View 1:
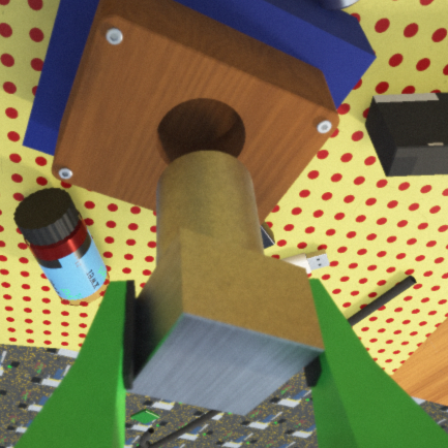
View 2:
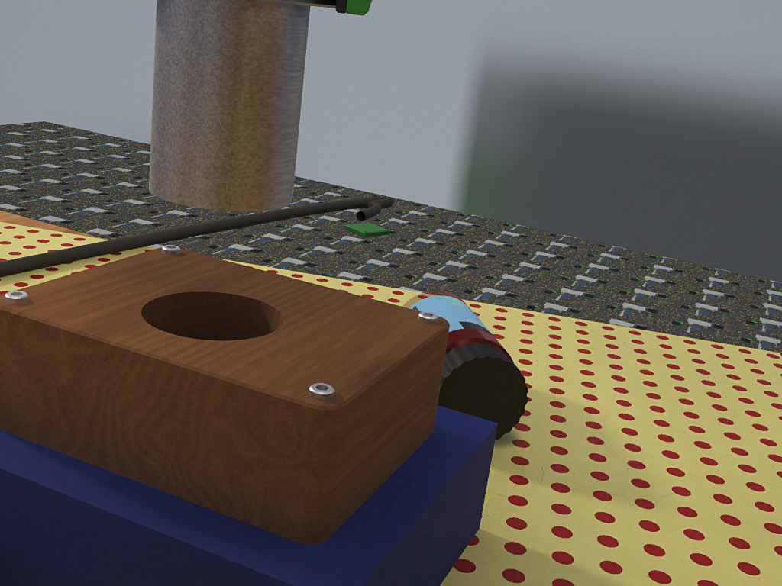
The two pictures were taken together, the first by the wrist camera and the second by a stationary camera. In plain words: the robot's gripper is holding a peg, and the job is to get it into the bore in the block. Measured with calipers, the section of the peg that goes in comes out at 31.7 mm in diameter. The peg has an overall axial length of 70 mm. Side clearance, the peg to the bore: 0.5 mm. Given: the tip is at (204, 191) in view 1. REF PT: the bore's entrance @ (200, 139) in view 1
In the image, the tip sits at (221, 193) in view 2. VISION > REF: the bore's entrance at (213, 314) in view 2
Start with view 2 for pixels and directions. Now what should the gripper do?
It's lined up and straight, so slide it straight in.
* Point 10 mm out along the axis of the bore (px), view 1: (201, 156)
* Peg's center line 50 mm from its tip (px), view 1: (213, 310)
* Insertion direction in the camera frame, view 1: [-0.01, -0.79, 0.62]
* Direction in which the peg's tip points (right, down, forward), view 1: [-0.01, -0.79, 0.62]
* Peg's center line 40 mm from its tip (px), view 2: (234, 8)
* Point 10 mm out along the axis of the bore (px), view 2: (216, 274)
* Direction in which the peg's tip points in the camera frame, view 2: [-0.12, 0.94, 0.31]
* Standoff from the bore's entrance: 29 mm
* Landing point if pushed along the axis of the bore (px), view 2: (213, 314)
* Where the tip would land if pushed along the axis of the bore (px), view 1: (200, 139)
